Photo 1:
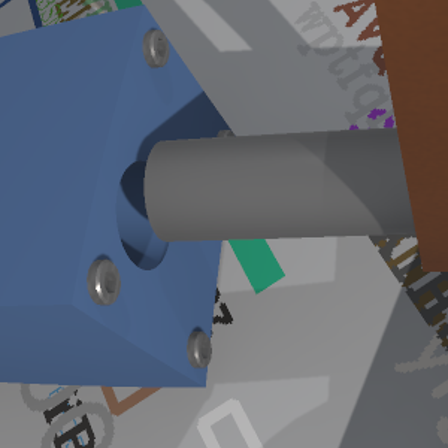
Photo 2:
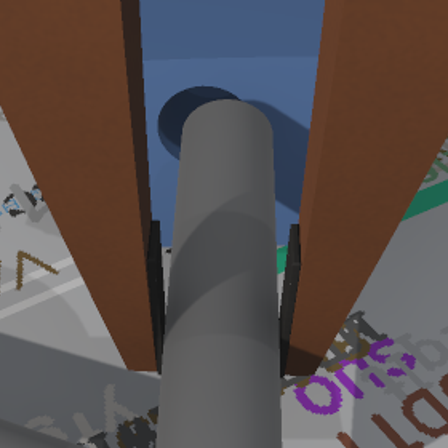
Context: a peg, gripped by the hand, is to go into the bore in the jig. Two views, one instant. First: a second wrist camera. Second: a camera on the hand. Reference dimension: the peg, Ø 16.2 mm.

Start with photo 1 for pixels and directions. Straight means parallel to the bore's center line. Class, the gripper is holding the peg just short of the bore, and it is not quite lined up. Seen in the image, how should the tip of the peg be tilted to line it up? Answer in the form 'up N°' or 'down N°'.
down 3°

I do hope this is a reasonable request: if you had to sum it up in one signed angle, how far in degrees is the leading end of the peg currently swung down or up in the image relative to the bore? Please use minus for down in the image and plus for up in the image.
+3°

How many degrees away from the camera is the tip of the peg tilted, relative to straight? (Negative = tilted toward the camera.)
-5°

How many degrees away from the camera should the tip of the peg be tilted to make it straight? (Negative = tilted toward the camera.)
5°

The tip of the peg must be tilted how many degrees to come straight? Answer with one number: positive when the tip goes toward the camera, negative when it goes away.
-5°

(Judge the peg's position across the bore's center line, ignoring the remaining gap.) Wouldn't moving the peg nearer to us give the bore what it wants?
Yes

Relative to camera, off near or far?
Far

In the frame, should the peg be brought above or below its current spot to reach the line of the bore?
Below
